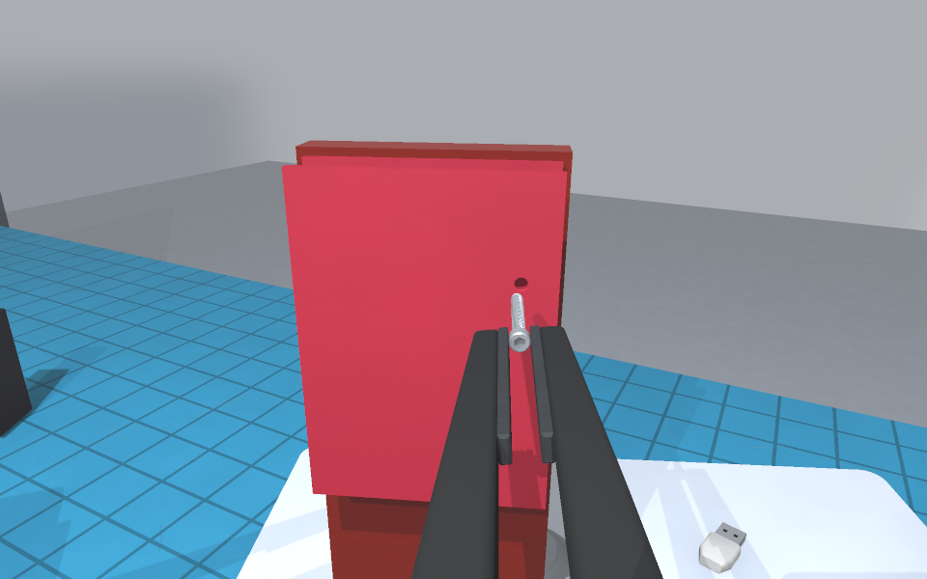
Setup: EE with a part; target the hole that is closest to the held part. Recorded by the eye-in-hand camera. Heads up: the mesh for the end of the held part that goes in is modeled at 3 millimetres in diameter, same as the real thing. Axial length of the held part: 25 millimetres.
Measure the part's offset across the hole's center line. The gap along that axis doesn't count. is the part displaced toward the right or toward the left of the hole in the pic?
toward the left

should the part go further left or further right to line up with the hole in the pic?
further right

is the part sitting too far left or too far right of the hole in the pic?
too far left

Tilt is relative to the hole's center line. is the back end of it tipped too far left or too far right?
right

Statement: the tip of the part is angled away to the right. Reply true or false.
false

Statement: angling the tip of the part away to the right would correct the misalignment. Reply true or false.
true
